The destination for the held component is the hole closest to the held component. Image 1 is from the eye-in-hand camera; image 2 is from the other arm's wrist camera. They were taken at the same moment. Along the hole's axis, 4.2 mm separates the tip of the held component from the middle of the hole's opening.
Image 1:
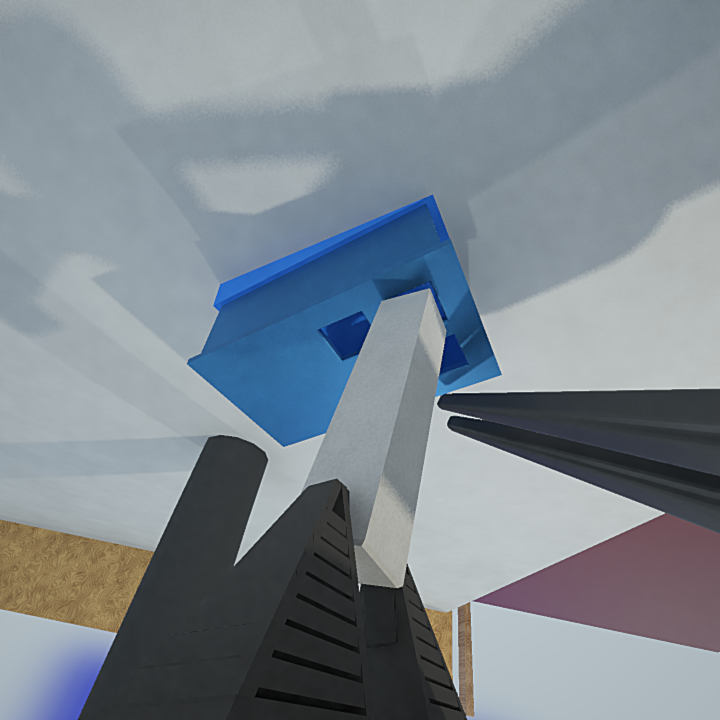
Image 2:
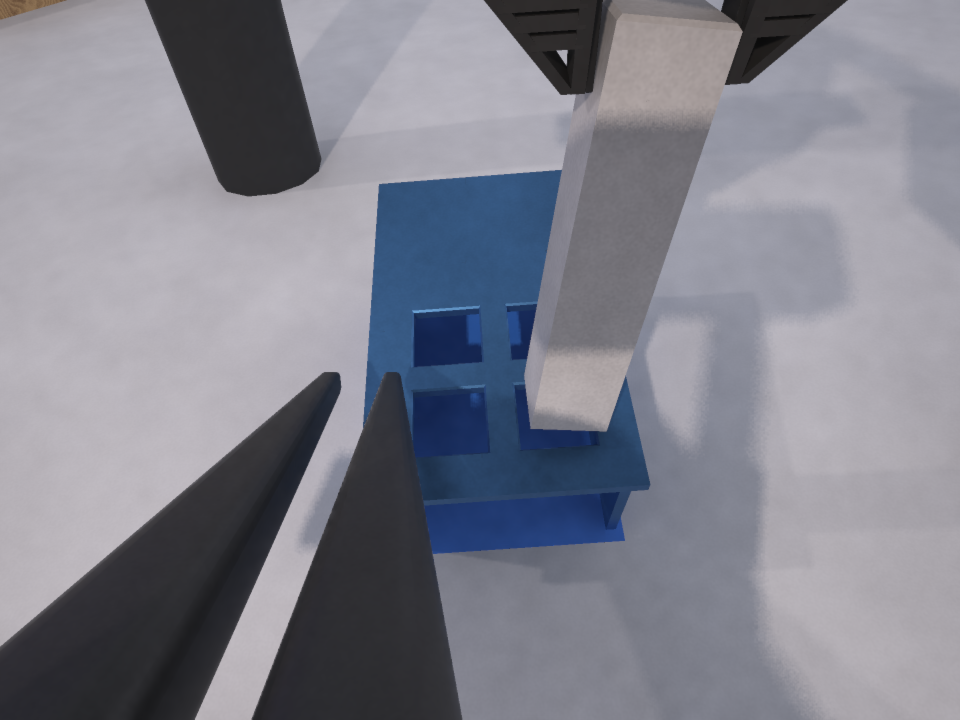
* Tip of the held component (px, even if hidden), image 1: (414, 314)
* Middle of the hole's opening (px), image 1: (414, 312)
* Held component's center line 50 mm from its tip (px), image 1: (385, 416)
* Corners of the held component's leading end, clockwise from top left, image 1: (384, 301), (428, 289), (443, 328), (401, 337)
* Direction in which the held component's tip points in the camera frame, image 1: [0.26, -0.64, 0.72]
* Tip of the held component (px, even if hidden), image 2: (563, 404)
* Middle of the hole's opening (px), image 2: (554, 412)
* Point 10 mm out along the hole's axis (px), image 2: (556, 393)
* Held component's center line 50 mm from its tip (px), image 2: (607, 231)
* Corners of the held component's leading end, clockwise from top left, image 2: (527, 379), (590, 382), (601, 431), (533, 428)
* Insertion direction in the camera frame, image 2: [0.05, 0.56, 0.83]
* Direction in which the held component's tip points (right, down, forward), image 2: [-0.08, 0.74, 0.67]
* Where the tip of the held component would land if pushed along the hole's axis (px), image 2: (562, 412)
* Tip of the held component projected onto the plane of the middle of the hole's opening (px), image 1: (413, 308)
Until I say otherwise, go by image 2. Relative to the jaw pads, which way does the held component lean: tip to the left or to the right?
Left
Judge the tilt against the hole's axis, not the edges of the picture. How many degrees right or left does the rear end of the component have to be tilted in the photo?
5° left.
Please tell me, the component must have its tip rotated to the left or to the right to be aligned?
To the right.
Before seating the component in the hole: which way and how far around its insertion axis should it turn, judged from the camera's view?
counterclockwise 2°
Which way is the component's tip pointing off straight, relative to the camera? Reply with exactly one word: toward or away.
toward
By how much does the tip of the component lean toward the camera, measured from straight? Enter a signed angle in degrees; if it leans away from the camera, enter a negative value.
15°
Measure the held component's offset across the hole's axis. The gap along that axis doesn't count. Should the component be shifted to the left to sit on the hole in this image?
Yes
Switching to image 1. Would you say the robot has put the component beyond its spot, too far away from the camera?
No
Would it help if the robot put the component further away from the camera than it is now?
Yes
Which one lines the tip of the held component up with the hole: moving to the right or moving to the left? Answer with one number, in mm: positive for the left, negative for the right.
-0.4
